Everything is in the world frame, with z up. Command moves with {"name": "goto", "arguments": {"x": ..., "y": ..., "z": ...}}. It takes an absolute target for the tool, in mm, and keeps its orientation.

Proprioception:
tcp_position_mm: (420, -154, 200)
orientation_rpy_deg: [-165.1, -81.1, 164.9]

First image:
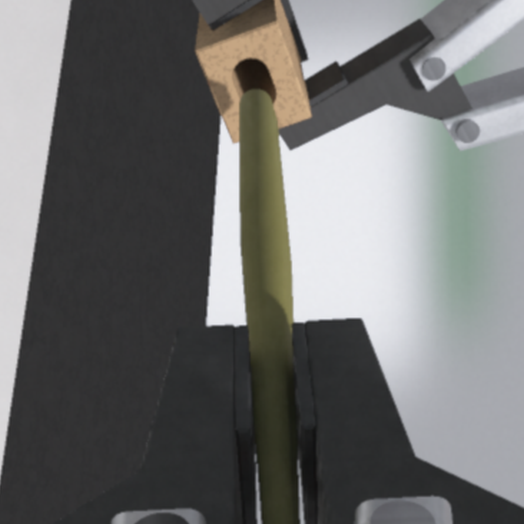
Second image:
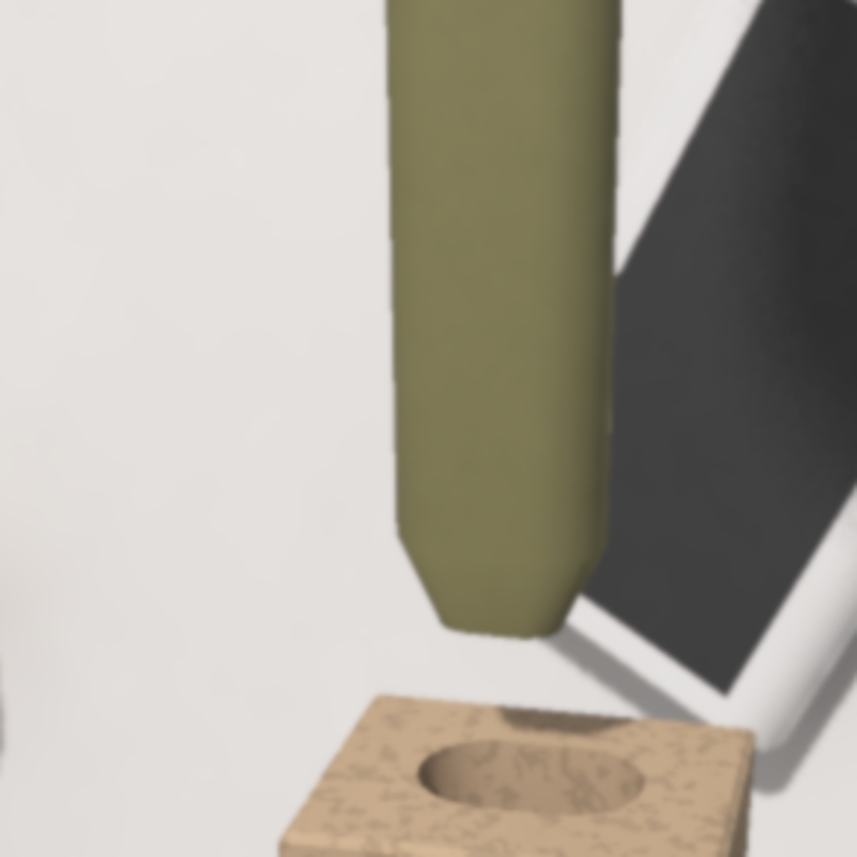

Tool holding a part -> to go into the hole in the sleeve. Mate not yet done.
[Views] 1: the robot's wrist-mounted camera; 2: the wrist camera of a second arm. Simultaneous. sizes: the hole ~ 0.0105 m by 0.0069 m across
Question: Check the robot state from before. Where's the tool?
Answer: (420, -154, 200)
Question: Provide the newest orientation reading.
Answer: [-165.1, -81.1, 164.9]
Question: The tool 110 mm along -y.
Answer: {"name": "goto", "arguments": {"x": 420, "y": -264, "z": 200}}
